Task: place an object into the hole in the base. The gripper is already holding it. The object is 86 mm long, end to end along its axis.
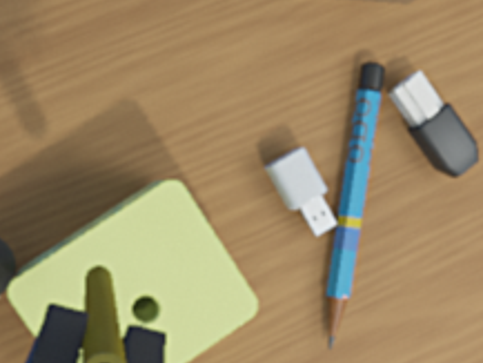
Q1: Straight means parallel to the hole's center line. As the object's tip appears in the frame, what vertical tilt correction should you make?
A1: Tip tilted down
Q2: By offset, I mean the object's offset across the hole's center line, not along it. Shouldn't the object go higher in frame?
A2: No
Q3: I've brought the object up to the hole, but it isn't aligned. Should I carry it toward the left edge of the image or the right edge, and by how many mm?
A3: The right edge, 14 mm
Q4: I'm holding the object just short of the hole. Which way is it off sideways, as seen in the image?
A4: Left.
